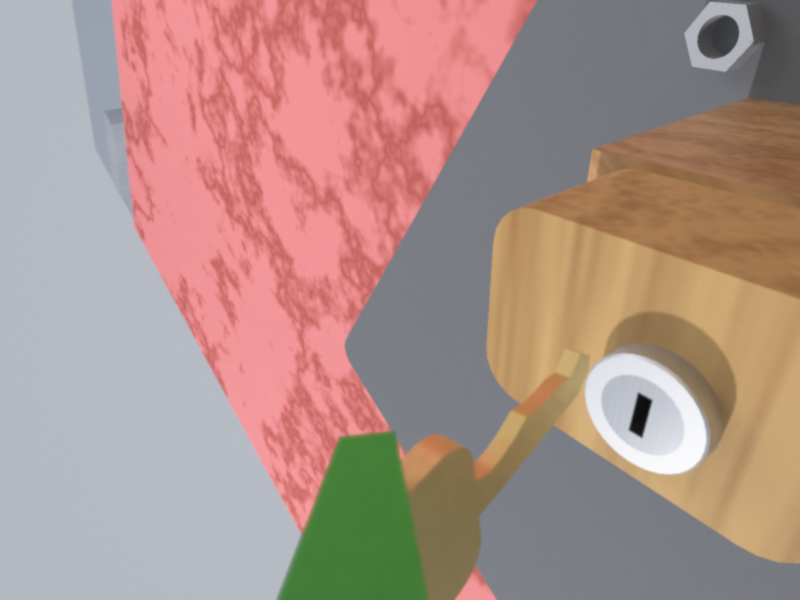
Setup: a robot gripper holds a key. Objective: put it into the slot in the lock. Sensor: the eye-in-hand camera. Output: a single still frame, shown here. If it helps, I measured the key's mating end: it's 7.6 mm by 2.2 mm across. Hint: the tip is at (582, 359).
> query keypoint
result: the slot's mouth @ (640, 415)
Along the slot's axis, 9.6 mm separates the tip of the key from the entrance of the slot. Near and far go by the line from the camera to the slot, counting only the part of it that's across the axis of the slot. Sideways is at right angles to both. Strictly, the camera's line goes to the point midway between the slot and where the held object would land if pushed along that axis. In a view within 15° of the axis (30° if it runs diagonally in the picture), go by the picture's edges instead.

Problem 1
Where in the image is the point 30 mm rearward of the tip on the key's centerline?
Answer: (455, 506)
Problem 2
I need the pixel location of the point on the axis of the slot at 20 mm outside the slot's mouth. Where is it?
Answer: (559, 481)
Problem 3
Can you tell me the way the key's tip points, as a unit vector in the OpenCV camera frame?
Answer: [0.66, -0.48, 0.58]
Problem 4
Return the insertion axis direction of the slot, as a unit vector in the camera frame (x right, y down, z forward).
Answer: [0.78, -0.34, 0.53]
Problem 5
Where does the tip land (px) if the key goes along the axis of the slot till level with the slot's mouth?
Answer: (620, 334)
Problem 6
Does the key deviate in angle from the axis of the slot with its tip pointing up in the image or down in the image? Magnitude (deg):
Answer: Up, 11 degrees
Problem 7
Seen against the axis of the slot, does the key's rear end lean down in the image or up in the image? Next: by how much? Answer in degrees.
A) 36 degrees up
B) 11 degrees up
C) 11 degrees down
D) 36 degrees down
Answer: C
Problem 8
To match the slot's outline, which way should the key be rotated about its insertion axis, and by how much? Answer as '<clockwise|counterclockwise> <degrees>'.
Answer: clockwise 3
